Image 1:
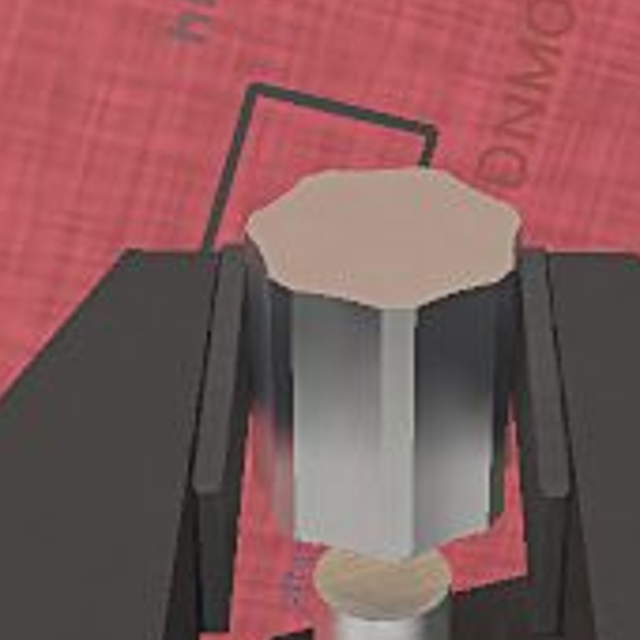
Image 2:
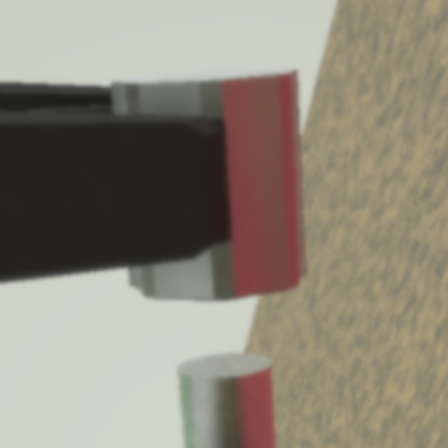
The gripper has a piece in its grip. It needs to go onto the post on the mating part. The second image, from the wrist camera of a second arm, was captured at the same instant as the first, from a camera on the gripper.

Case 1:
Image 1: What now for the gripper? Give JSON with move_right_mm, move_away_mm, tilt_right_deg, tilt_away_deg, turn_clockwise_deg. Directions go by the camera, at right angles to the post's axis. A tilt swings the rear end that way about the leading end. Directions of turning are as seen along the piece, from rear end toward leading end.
{"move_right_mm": 0.0, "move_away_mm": 0.0, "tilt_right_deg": 0, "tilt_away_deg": 0, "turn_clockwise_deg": 0}

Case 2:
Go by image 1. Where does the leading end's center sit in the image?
(383, 481)

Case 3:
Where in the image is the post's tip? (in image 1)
(382, 576)

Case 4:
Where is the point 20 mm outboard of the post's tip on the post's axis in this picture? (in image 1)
(385, 297)

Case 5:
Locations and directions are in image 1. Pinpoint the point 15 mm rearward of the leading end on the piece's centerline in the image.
(385, 264)

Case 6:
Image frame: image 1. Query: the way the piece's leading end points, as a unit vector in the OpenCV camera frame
[-0.01, 0.85, 0.52]

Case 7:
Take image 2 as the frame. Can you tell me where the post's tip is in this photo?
(224, 364)

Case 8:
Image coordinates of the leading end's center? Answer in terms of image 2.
(218, 283)

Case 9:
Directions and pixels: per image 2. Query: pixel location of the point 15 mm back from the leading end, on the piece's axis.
(207, 101)

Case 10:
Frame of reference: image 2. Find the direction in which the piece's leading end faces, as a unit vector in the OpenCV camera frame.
[0.06, 0.93, 0.36]

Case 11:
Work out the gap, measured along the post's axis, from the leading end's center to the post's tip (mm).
7.2 mm

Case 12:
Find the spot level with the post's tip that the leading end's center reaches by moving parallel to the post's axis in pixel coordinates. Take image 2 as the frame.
(224, 364)

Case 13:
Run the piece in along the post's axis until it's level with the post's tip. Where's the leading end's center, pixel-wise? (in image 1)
(382, 576)
